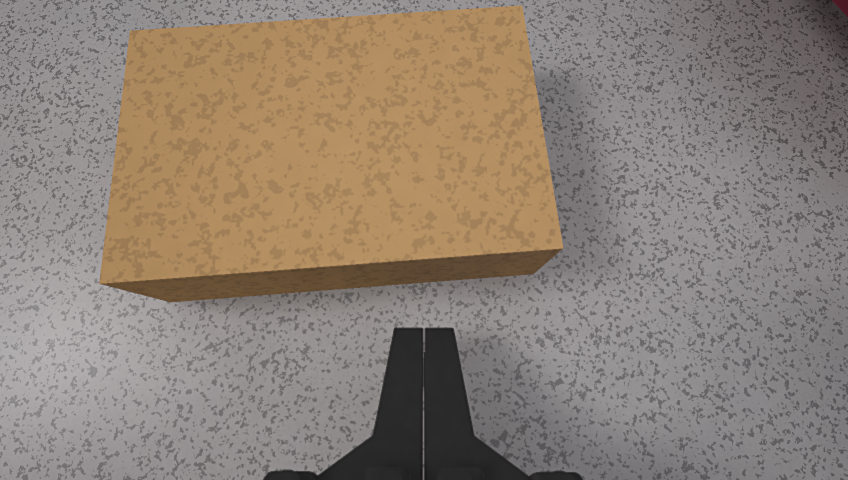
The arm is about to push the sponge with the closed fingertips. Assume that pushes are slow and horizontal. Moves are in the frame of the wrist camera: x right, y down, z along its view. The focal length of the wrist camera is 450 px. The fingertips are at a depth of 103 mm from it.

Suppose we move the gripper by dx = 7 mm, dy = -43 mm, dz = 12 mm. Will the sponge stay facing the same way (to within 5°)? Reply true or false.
false

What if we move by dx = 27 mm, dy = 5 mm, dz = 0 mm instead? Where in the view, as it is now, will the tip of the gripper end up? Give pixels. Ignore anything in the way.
(542, 374)

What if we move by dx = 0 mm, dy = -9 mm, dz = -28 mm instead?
(423, 339)

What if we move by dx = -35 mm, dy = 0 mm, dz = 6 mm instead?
(279, 344)
